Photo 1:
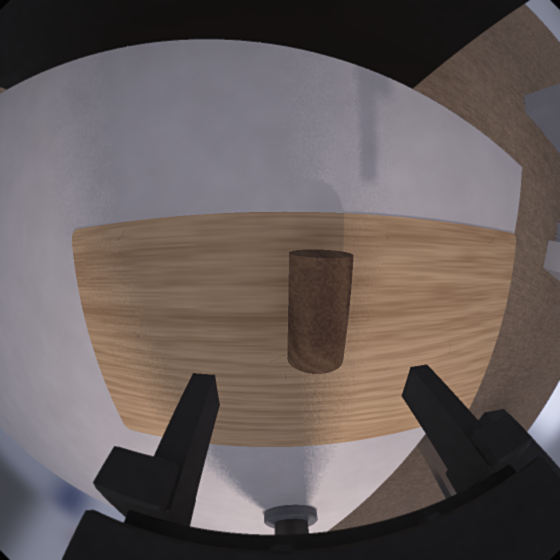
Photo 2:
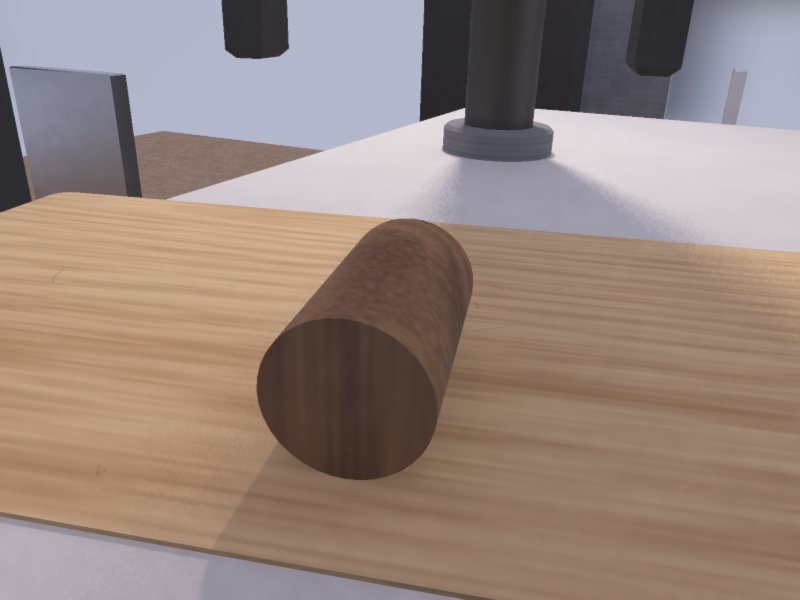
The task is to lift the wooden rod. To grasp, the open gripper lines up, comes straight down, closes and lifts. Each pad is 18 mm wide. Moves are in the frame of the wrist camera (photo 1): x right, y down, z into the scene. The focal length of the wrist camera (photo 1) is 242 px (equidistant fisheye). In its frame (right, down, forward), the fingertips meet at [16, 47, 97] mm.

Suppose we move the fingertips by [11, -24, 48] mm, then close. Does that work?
No.

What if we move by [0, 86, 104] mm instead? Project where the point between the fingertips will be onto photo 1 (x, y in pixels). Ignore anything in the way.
[297, 421]

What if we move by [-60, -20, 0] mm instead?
[179, 343]

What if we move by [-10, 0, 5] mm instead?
[293, 384]

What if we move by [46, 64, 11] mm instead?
[382, 463]
